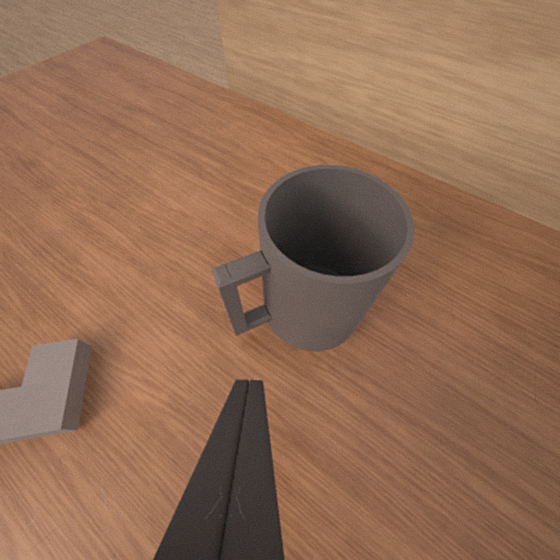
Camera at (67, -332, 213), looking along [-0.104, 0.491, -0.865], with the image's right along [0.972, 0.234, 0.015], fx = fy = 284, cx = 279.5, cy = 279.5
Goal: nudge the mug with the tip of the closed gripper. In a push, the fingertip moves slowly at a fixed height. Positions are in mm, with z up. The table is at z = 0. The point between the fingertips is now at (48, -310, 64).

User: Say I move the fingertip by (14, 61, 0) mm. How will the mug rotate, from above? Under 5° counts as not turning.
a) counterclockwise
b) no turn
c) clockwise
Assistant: b

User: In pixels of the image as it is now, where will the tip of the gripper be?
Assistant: (301, 287)

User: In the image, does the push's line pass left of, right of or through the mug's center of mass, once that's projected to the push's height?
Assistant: Through it
